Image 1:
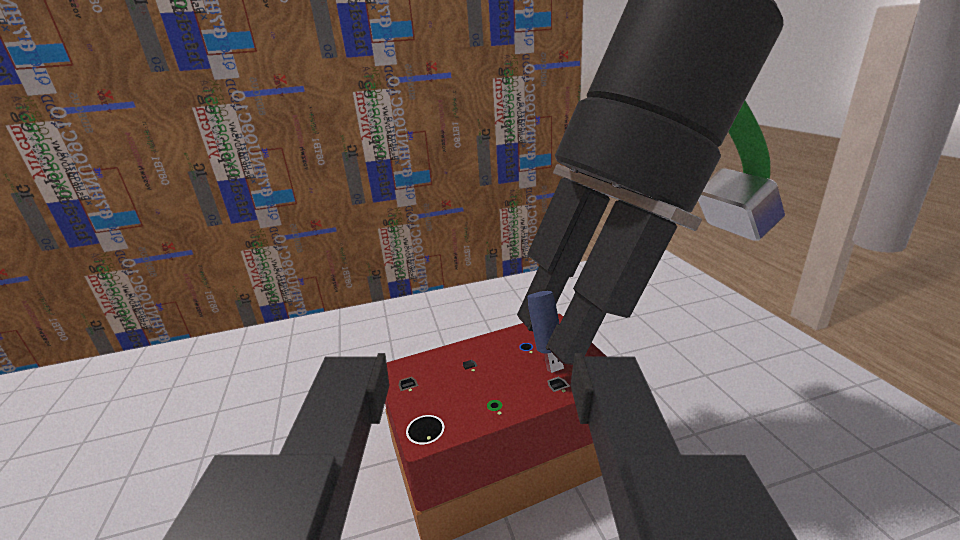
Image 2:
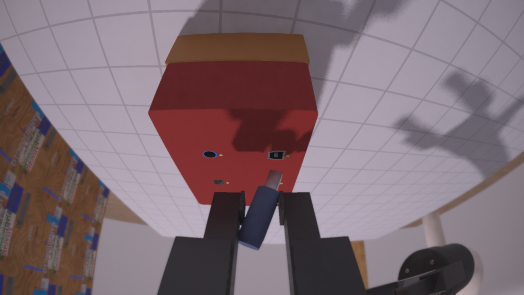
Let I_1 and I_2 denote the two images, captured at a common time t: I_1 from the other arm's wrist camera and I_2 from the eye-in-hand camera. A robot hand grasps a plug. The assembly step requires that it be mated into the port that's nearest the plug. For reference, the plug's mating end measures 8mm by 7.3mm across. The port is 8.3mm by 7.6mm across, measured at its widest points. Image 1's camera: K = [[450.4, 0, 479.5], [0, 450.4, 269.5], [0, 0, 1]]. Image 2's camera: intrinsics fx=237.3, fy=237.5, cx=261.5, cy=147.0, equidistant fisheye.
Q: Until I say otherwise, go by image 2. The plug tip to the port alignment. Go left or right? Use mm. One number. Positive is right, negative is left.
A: 0.4
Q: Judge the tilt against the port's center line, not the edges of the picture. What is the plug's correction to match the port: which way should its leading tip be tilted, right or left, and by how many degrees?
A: Left, 20 degrees
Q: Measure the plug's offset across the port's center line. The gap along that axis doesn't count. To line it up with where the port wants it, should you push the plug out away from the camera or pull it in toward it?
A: Pull in
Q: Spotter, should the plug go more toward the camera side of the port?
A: Yes
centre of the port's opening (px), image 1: (557, 383)
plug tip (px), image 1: (554, 369)
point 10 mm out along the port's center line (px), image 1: (557, 369)
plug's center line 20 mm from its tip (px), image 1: (547, 335)
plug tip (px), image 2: (276, 173)
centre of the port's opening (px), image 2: (276, 155)
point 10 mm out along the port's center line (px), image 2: (276, 170)
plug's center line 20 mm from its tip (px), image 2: (263, 205)
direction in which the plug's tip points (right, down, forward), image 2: [0.35, -0.79, 0.51]
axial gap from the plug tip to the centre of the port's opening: 10.9 mm
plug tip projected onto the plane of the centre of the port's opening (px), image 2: (275, 157)
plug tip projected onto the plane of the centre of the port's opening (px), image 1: (554, 384)
